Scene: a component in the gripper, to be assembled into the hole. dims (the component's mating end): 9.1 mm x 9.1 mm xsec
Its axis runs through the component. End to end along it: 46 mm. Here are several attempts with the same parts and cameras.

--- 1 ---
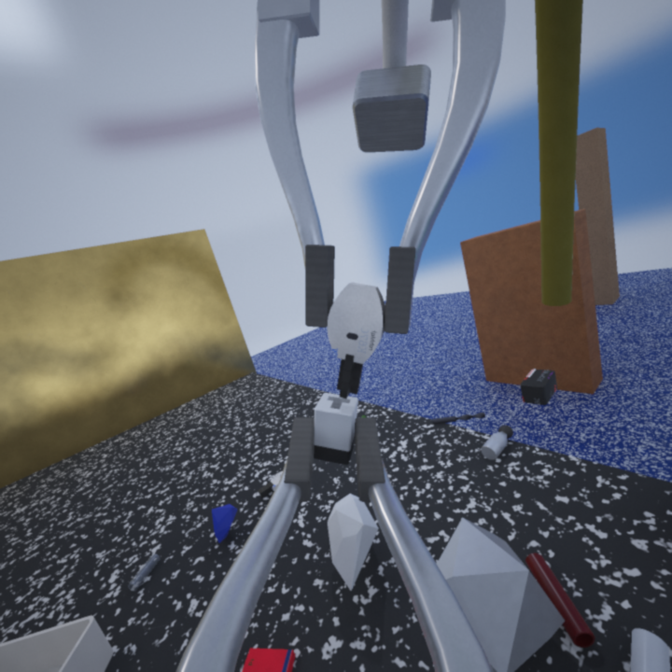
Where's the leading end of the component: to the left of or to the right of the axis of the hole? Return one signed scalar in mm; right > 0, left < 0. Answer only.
3.3
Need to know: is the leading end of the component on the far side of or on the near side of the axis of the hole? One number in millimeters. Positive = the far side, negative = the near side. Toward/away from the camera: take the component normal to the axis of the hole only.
-0.7
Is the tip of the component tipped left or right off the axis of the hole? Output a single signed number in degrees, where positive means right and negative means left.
-5
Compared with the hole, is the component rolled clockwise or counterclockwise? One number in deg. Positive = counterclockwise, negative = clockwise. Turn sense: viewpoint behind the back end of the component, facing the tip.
-4
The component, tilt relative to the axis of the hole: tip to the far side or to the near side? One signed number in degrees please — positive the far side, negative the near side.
1
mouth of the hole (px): (337, 403)
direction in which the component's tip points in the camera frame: [-0.14, 0.95, 0.29]

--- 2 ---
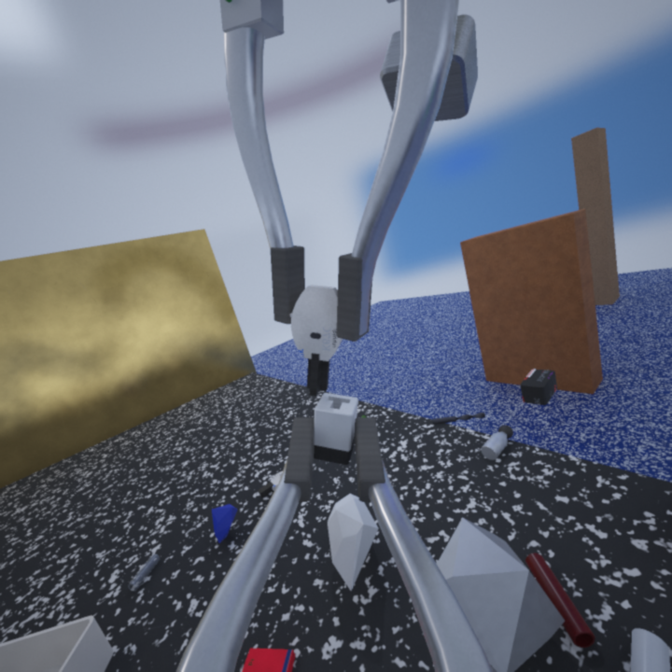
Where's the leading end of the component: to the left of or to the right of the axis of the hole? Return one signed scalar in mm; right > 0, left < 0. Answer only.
-9.6
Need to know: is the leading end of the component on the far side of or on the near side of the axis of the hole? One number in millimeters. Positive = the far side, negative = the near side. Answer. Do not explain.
4.6
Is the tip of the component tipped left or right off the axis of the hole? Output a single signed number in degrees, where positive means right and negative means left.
-1
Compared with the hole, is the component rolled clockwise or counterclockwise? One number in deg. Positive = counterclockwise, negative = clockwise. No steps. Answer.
1
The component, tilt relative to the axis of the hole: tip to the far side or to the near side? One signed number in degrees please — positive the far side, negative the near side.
0
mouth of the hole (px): (337, 403)
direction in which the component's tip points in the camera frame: [-0.07, 0.96, 0.27]

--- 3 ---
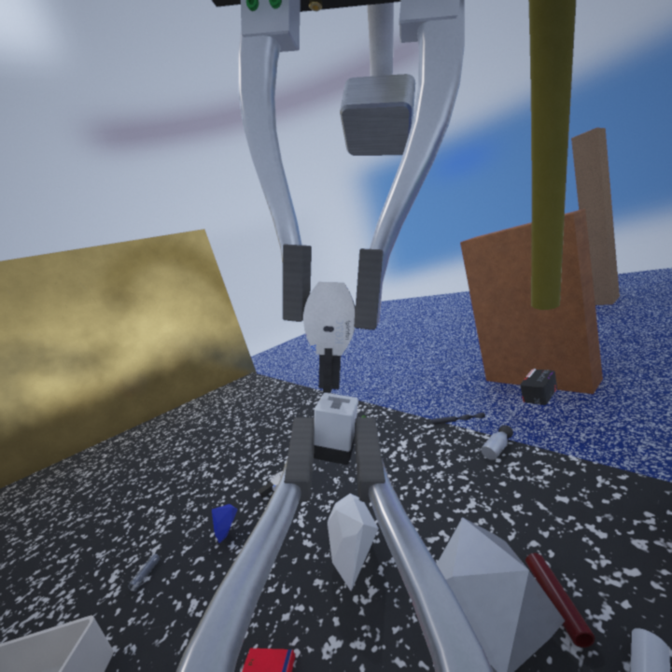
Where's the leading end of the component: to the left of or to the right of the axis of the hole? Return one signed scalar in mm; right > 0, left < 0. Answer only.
-4.1
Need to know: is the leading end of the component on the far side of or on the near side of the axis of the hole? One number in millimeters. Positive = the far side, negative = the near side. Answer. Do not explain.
2.5
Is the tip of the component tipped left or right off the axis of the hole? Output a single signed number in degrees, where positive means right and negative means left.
1
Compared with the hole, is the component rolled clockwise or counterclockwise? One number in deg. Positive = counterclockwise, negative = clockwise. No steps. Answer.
6
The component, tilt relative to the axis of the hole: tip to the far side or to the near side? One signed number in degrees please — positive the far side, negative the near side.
-10
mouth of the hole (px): (337, 403)
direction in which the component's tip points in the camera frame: [-0.03, 0.99, 0.11]

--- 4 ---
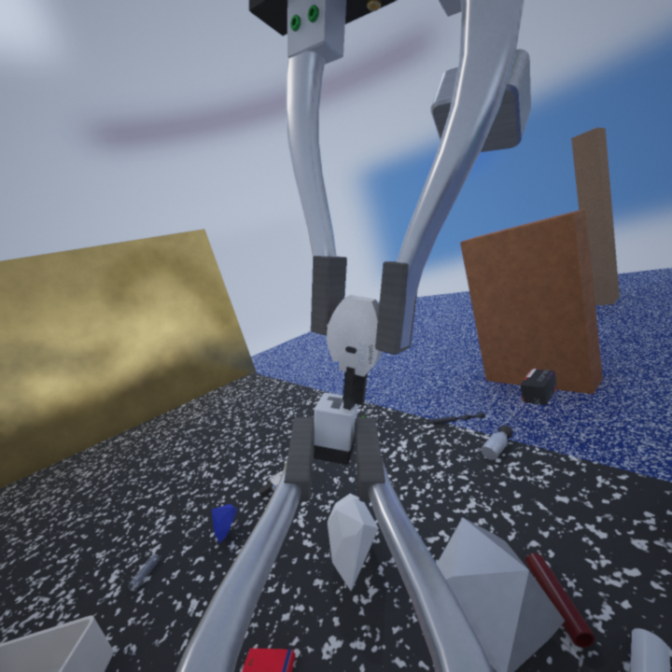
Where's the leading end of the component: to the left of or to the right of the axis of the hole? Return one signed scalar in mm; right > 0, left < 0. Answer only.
5.7
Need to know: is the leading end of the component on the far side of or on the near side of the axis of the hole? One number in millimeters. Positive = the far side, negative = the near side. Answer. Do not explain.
-1.2
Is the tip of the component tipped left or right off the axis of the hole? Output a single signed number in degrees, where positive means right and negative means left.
-1
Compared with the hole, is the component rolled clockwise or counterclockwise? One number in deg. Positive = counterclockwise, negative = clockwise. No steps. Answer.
-12
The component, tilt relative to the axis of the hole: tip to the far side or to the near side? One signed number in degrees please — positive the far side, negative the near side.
4
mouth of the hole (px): (337, 403)
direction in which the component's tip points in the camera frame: [-0.06, 0.94, 0.34]

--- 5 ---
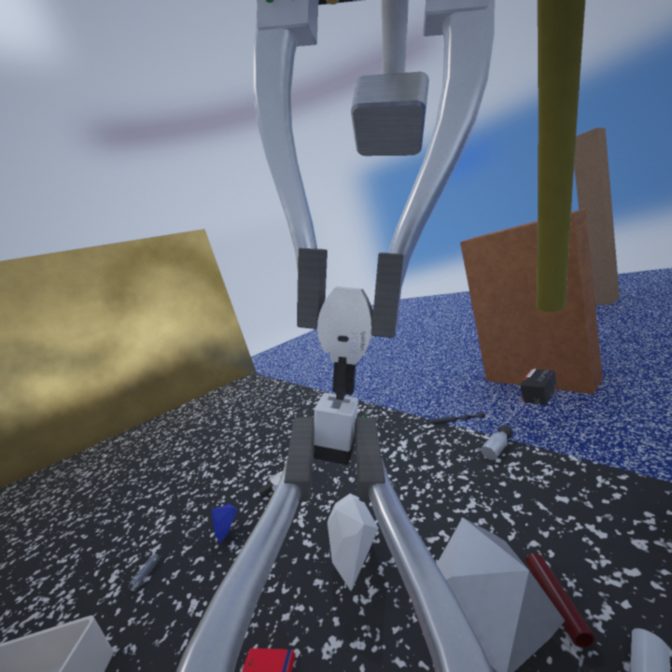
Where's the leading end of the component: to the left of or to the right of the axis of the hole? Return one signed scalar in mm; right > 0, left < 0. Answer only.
1.7
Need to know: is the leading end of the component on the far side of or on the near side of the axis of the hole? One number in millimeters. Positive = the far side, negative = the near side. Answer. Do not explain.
1.4
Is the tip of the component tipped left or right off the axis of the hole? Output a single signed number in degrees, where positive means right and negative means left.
0
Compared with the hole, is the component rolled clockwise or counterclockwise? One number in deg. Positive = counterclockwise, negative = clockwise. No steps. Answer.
0
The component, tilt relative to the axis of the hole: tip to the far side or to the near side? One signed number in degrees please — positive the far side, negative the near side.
0
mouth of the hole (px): (337, 403)
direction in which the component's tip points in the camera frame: [-0.05, 0.96, 0.28]

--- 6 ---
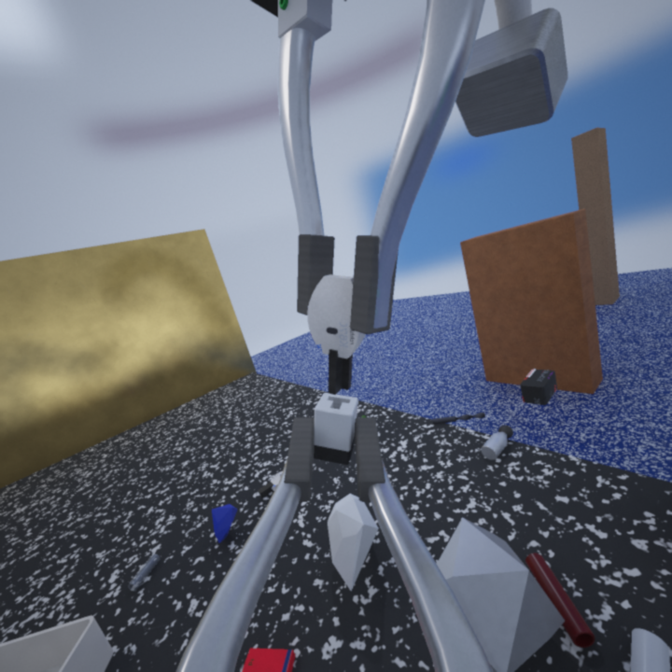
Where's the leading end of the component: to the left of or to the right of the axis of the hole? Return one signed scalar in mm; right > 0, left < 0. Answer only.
-0.6
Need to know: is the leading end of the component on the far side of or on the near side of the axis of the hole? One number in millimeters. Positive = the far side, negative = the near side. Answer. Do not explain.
-3.5
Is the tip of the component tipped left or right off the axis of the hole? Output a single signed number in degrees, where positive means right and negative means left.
2
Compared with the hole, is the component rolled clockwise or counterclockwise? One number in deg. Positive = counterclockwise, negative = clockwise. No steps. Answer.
-13
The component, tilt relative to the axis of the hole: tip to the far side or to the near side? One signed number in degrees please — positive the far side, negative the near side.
3
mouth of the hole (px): (337, 403)
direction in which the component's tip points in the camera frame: [-0.02, 0.94, 0.33]
